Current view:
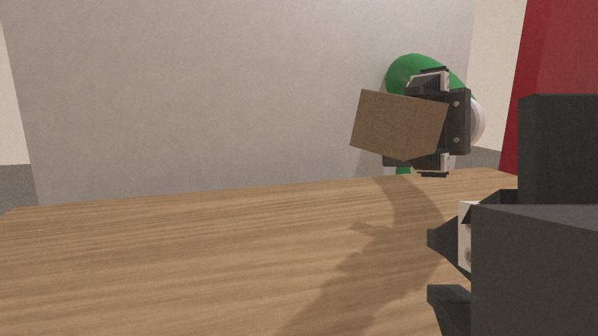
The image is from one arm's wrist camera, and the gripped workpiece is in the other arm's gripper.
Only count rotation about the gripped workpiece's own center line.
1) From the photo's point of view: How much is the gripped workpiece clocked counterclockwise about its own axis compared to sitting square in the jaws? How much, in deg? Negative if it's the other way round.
-16

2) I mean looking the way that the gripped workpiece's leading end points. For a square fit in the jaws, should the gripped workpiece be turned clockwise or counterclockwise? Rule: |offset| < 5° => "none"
clockwise

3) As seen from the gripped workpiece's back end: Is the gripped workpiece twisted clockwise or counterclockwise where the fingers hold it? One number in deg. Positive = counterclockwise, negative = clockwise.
16

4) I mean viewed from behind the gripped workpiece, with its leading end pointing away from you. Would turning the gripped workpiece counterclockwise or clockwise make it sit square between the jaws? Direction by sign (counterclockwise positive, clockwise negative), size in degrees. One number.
-16
